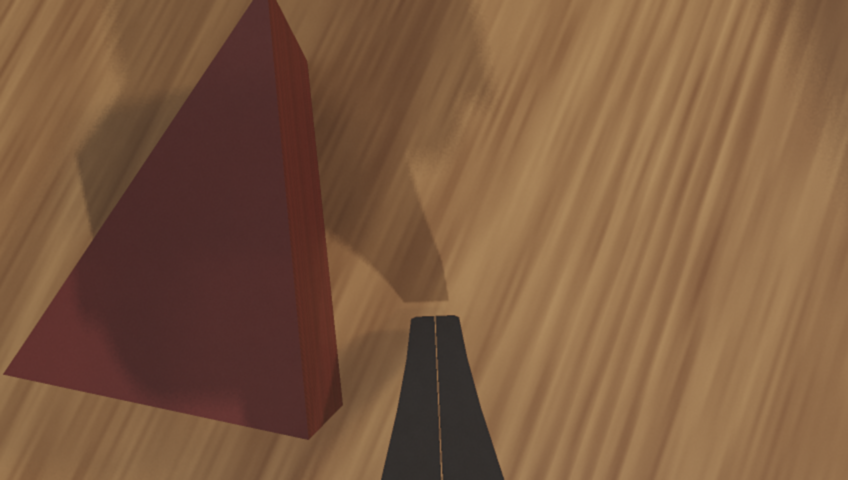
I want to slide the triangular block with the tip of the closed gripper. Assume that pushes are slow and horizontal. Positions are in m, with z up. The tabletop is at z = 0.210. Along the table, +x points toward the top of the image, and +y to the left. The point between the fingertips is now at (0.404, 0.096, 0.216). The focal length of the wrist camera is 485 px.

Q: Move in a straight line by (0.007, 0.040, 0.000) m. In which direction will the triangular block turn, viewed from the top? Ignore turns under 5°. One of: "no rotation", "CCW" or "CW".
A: CW

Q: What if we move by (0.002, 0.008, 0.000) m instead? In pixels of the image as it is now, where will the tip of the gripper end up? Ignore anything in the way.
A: (402, 314)

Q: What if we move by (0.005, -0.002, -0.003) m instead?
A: (443, 299)
